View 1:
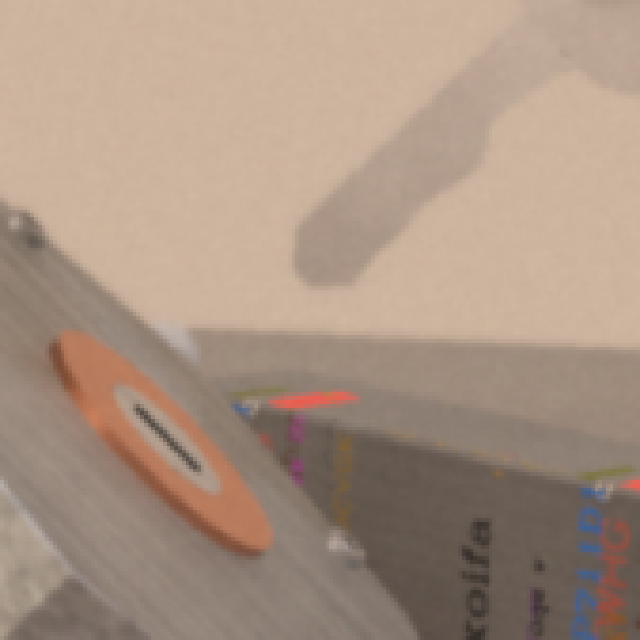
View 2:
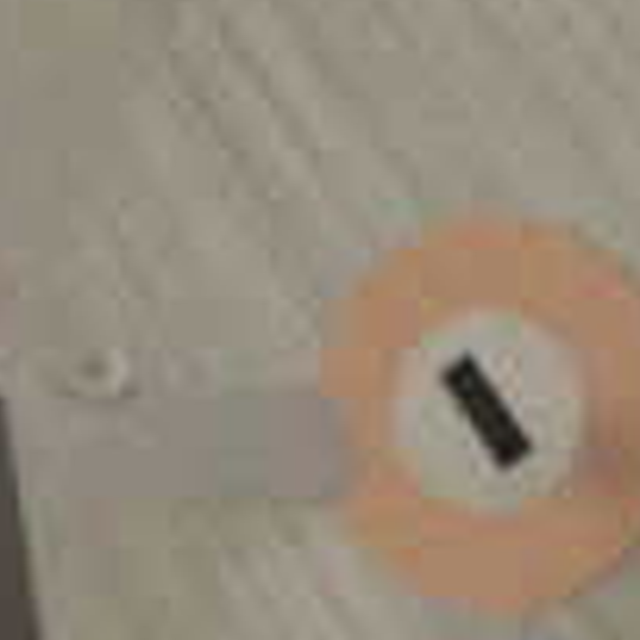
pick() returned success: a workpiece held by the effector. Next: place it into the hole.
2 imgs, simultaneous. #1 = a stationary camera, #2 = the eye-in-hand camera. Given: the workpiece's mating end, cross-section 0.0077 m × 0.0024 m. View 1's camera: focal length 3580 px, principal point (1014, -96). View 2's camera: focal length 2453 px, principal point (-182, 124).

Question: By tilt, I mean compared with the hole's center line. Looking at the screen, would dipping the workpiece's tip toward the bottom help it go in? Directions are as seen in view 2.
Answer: Yes
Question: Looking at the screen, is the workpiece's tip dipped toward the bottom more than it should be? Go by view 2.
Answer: No
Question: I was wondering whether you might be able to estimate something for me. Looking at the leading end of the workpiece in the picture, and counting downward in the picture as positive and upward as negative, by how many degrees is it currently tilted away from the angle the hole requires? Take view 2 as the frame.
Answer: -3°
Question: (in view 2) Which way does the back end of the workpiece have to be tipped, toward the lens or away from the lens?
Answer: Toward the lens
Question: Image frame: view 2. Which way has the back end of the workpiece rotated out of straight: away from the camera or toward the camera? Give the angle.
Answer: Away from the camera, 4°
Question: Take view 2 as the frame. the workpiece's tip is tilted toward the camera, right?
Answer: yes
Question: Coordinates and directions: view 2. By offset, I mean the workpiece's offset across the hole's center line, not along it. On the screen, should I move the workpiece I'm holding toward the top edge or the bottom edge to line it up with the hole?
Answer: top
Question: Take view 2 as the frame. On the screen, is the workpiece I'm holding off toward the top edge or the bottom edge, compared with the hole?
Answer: bottom
